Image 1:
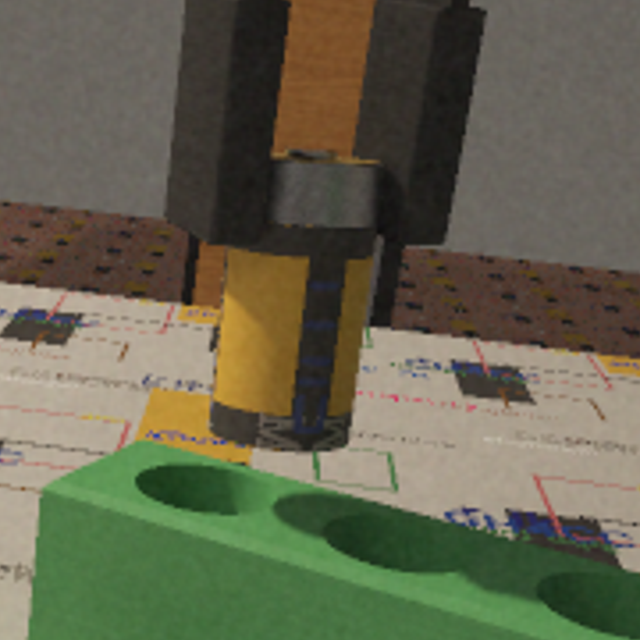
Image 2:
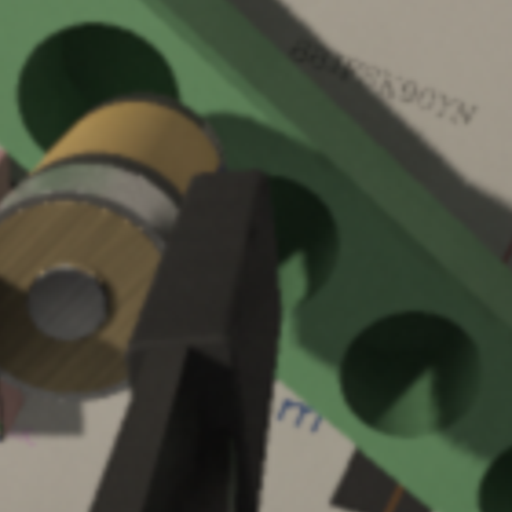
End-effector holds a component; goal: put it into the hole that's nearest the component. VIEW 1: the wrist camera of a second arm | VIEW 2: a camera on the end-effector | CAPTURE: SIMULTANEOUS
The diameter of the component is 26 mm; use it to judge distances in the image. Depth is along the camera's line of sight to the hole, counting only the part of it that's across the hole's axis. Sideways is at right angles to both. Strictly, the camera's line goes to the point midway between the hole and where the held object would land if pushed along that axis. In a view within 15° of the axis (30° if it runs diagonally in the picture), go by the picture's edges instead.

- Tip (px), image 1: (277, 436)
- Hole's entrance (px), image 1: (205, 488)
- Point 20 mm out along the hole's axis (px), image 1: (219, 388)
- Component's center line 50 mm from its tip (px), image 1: (310, 157)
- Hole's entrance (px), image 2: (99, 100)
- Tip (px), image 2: (146, 171)
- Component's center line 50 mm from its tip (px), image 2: (69, 300)
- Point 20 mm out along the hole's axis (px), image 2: (71, 140)
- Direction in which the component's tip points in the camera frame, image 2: [-0.07, -0.20, 0.98]
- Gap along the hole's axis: 13.3 mm
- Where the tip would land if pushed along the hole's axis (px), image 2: (158, 142)
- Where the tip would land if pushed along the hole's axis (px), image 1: (267, 502)
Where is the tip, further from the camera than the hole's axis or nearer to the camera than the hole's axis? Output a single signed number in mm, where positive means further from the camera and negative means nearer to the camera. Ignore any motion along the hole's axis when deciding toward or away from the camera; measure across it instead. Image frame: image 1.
-3.4
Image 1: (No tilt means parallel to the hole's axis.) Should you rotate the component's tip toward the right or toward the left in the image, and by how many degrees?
Toward the left, 2°
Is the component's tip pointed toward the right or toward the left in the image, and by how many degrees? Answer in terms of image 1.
Toward the right, 2°
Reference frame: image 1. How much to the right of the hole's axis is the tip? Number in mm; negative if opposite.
+11.9
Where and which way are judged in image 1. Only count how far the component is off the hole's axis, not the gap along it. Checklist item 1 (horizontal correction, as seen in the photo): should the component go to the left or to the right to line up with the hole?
Left
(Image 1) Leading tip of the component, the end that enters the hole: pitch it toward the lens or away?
Away
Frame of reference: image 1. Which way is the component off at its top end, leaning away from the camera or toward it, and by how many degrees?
Away from the camera, 4°
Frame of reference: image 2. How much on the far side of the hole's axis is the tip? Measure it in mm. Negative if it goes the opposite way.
+1.9
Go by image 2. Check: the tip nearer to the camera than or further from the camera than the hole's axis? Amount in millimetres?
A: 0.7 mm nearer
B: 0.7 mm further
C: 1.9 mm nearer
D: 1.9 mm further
D
